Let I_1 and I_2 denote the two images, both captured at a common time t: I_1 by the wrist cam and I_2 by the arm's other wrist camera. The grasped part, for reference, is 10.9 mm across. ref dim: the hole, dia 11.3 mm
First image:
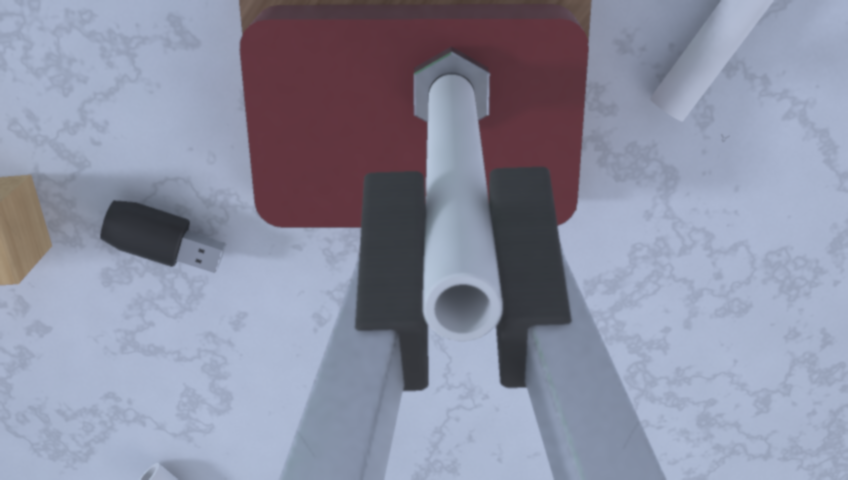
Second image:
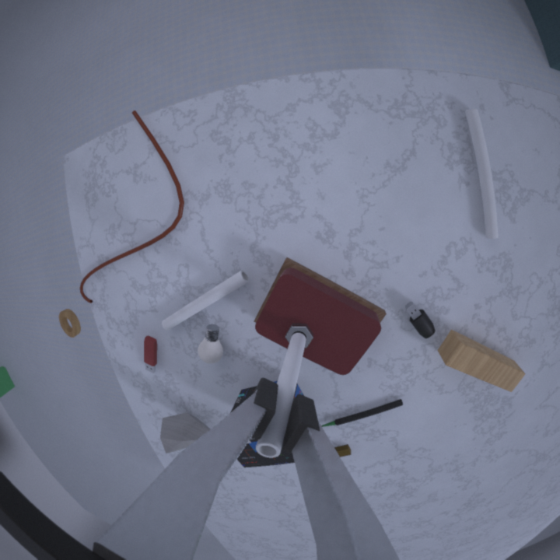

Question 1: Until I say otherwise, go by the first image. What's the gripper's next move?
It's lined up and straight, so slide it straight in.
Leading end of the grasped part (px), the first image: x=451, y=97
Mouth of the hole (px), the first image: x=451, y=95
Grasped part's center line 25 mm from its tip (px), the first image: x=453, y=130
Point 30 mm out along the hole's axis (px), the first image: x=453, y=135
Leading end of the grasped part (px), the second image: x=298, y=339
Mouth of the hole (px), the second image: x=299, y=337
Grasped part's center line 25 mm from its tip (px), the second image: x=293, y=358
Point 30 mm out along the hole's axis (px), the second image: x=293, y=360
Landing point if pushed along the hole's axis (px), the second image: x=298, y=337
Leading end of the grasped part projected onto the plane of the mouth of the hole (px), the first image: x=451, y=94
